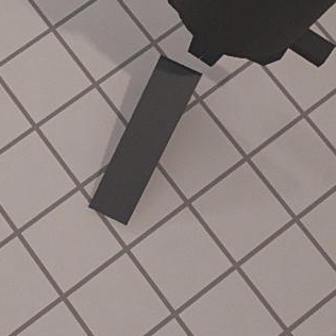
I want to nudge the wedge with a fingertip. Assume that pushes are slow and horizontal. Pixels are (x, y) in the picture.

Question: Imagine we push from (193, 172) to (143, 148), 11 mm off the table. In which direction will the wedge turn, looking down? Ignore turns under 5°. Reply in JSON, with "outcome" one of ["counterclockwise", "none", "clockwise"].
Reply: {"outcome": "clockwise"}
